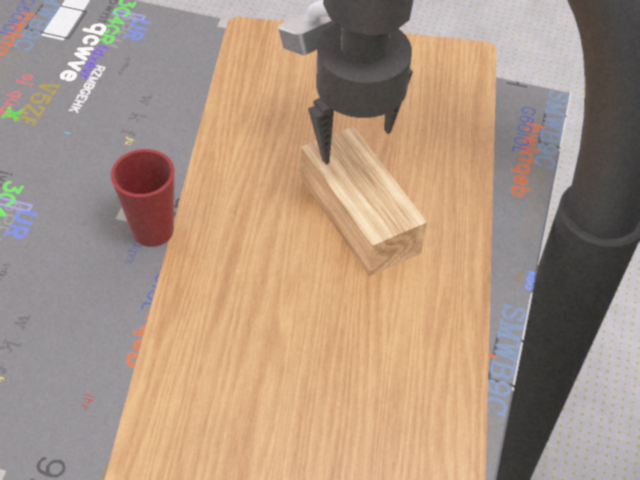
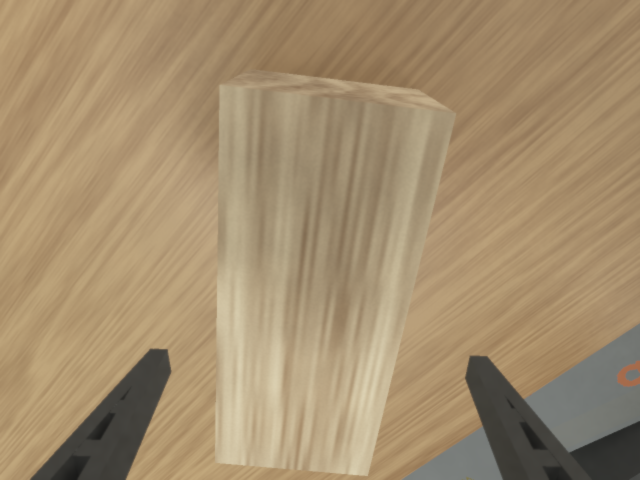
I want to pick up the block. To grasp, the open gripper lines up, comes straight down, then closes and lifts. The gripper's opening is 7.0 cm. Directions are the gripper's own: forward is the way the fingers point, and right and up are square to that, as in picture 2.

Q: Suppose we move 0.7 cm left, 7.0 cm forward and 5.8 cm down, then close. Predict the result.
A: It's held firmly, and lifts cleanly.
